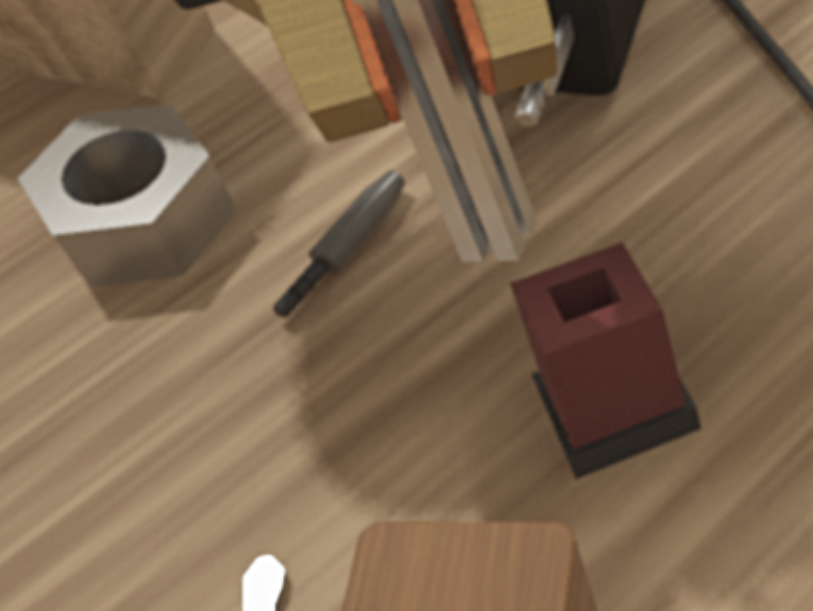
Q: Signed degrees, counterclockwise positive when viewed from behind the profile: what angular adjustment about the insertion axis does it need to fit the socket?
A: +33.9
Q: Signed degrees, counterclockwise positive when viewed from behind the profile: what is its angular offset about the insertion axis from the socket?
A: -33.9
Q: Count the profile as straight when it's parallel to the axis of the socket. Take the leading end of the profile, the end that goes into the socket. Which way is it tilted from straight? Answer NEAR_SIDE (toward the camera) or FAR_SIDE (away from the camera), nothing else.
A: NEAR_SIDE
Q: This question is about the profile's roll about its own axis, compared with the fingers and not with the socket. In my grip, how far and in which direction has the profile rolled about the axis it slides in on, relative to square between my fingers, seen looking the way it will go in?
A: 30.5° clockwise
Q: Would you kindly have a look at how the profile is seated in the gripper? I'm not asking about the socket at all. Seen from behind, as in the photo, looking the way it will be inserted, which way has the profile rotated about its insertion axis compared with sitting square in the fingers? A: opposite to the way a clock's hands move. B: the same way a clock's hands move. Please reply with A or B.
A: B
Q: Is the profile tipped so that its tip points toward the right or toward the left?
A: Its tip points toward the right.
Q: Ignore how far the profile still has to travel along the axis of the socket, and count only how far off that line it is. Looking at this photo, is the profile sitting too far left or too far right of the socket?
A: It's sitting too far left.
